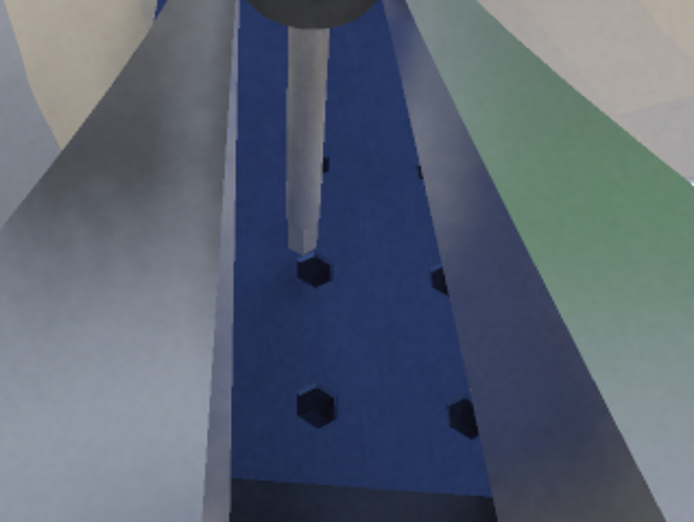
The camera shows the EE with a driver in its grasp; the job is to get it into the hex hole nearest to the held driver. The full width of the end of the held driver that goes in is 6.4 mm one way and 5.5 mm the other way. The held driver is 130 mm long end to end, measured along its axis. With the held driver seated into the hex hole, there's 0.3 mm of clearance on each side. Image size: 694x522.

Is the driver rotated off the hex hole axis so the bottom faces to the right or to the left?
right
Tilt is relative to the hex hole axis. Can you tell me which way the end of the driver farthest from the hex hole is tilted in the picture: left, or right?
Left
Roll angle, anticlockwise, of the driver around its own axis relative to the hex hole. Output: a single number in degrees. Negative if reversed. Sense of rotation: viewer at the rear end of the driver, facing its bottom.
2.8
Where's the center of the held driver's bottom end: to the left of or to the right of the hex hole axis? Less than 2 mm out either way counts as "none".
left
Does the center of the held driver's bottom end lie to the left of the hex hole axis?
yes
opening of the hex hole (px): (315, 269)
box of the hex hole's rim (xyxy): [299, 254, 330, 284]
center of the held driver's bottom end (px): (302, 240)
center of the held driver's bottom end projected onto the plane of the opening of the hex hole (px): (299, 259)
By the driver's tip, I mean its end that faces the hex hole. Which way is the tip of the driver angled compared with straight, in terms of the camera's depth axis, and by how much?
Away from the camera, 9.7°
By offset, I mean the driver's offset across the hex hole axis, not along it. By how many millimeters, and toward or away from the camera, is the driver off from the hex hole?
2 mm away from the camera.
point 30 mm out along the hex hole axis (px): (330, 163)
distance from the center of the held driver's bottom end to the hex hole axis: 4 mm
